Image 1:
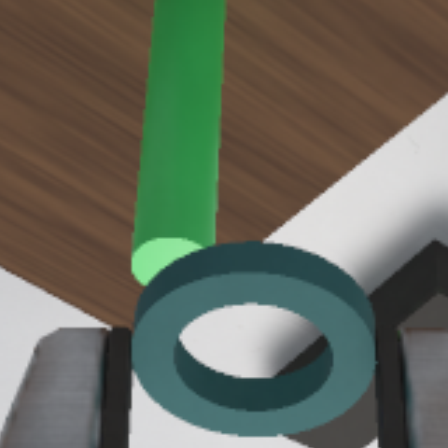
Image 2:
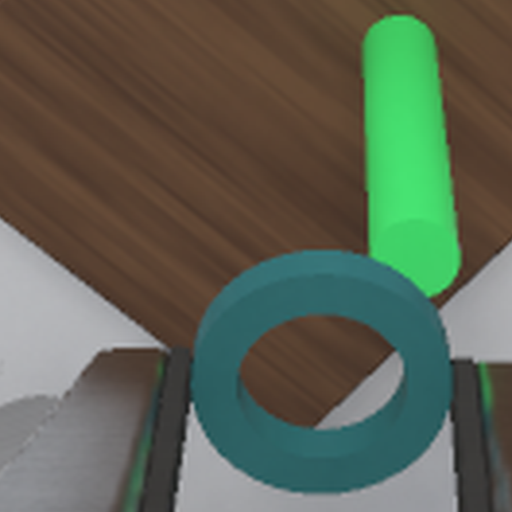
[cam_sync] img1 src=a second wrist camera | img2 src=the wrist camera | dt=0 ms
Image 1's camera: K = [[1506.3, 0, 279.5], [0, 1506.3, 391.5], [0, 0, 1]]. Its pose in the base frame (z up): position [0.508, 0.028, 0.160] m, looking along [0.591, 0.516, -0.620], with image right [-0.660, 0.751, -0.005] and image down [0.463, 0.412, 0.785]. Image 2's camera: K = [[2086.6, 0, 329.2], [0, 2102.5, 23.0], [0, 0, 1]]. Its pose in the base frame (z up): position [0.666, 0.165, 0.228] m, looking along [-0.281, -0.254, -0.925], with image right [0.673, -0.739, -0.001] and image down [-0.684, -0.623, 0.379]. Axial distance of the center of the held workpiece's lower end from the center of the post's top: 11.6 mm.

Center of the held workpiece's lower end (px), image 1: [254, 326]
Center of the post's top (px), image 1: [172, 266]
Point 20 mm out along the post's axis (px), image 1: [162, 420]
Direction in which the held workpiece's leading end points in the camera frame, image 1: [0.02, -0.76, 0.65]
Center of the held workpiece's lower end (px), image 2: [321, 359]
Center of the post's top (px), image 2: [414, 259]
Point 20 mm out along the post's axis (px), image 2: [423, 372]
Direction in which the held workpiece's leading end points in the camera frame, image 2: [-0.01, -0.42, 0.91]
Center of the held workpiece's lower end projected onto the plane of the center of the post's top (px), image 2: [322, 294]
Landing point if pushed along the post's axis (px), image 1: [256, 239]
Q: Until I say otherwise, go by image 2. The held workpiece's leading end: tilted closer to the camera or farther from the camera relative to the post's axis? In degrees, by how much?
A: Closer, 2.5°
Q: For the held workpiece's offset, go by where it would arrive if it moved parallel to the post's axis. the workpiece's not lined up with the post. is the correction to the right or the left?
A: to the right
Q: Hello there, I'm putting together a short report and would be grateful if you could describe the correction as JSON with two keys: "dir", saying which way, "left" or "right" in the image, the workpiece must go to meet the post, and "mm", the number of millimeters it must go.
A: {"dir": "right", "mm": 8.9}
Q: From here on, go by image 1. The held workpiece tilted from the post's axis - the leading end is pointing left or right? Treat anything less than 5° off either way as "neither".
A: neither
